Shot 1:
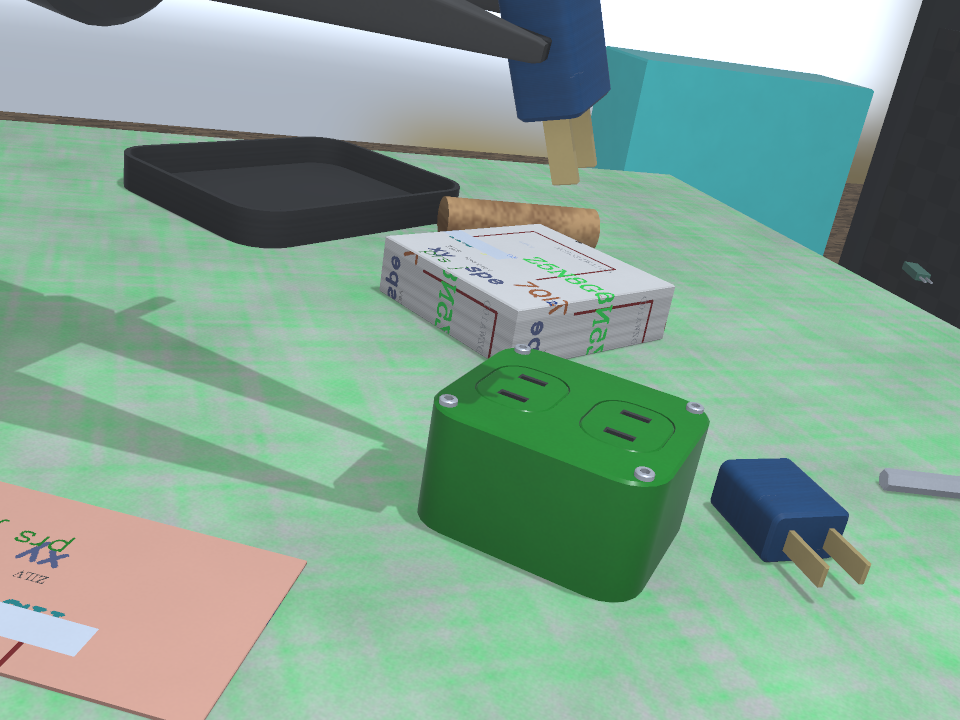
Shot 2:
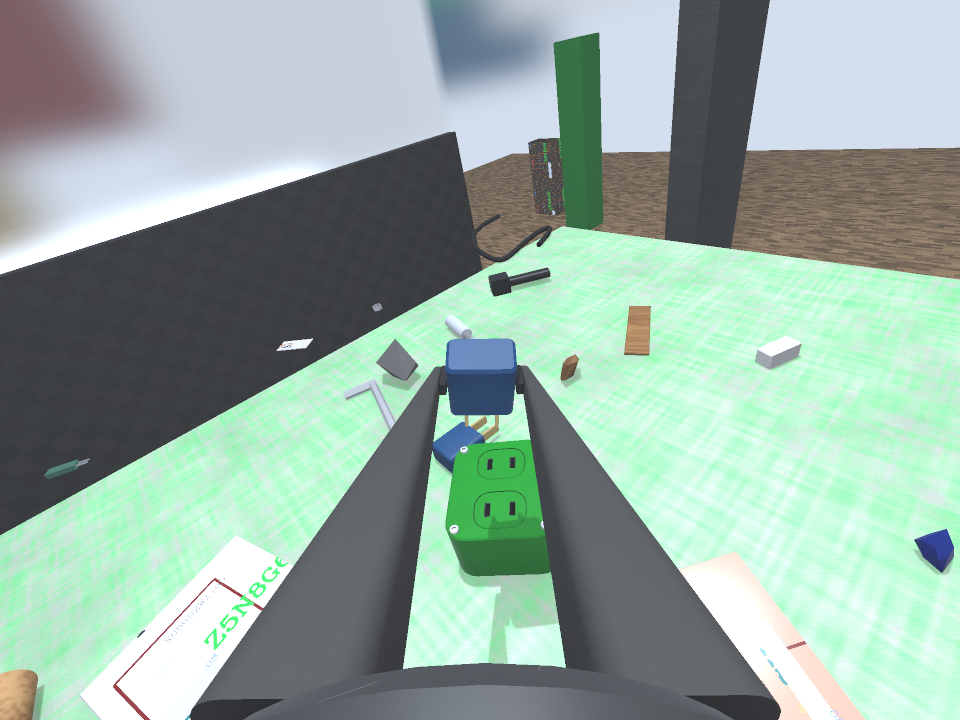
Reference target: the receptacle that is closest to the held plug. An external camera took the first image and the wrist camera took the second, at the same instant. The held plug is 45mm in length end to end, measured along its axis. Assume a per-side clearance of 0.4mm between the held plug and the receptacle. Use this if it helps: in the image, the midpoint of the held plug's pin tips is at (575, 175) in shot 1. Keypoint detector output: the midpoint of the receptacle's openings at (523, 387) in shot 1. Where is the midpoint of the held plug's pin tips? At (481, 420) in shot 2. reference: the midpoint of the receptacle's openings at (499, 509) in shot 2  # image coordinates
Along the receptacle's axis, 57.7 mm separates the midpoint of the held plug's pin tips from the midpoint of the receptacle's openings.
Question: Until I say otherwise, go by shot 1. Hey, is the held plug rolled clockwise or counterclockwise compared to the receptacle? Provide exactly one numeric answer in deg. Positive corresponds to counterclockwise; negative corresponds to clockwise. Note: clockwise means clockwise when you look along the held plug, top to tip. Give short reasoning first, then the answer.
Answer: Across its tip, its midline runs from (562, 176) to (587, 175)
Matched to the receptacle, that would run from (563, 176) to (587, 175)
So it's rolled about 2° counterclockwise
Answer: 2

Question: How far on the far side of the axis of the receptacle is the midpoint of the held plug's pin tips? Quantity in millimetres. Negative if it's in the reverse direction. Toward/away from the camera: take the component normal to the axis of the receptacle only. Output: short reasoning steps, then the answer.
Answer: Shot 1: tip at (575, 175), receptacle at (523, 387)
Shot 2: tip at (481, 420), receptacle at (499, 509)
Let g be the gap along the axis, d the offset away from shot 1's camera, and s the offset to the right in shot 1
s ≈ 2.6 mm
In shot 1 it looks 51.4 mm out along the axis: 0.91 g + 0.42 d = 51.4
In shot 2 it looks 2.1 mm across the axis (right is positive): -0.99 d - 0.1 s = 2.1
Solving: g = 57.6 mm, d = -2.4 mm
Answer: -2.4

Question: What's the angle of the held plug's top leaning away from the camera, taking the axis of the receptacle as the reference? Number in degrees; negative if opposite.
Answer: -5

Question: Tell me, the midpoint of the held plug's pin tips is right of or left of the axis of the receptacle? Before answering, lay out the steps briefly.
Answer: Tip at (575, 175), receptacle at (523, 387)
Gap along the axis ≈ 57.7 mm
Pushed straight in, it lands at (532, 393)
Its miss has a component of 10.1 px right
Scale that way ≈ 3.84 px/mm
Offset = 10.1 / 3.84 = 2.6 mm
Answer: right

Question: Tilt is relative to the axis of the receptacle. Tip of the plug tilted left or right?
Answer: Right

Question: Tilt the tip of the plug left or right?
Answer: Left
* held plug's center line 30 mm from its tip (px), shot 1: (556, 45)
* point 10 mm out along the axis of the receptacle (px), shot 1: (529, 353)
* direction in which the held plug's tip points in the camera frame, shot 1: [0.18, 0.88, 0.43]
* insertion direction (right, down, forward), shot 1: [-0.15, 0.91, 0.40]
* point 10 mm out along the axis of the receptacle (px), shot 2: (496, 496)
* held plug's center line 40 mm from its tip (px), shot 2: (481, 362)
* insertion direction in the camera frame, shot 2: [0.18, 0.81, 0.56]
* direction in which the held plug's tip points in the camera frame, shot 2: [0.01, 0.62, 0.78]
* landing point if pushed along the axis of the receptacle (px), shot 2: (502, 503)

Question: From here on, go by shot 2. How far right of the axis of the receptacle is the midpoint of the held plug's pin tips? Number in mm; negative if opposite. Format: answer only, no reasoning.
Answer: 2.0

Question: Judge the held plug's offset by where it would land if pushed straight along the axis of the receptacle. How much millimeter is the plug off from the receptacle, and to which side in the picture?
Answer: 2.0 mm to the right
